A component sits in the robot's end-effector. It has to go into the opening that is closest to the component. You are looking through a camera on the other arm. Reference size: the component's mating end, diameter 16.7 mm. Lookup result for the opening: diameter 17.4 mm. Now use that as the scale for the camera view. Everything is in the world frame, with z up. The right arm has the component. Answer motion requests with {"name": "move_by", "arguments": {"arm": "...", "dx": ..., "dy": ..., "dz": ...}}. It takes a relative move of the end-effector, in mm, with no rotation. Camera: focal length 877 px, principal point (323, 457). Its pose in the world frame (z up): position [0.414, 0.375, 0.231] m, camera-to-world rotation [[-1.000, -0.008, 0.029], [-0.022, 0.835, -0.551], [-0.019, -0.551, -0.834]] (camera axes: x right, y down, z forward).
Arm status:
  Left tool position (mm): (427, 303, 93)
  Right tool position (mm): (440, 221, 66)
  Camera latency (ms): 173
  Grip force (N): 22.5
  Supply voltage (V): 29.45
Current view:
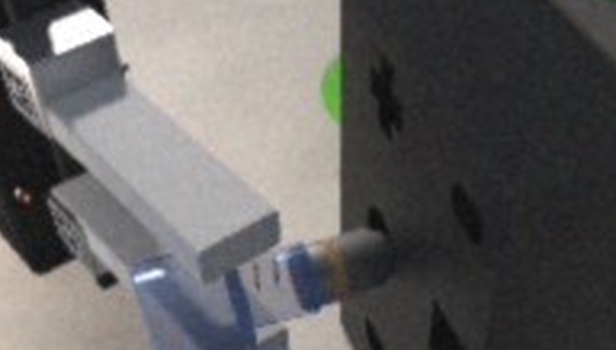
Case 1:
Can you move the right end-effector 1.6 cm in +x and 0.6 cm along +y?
{"name": "move_by", "arguments": {"arm": "right", "dx": 16, "dy": 6, "dz": 0}}
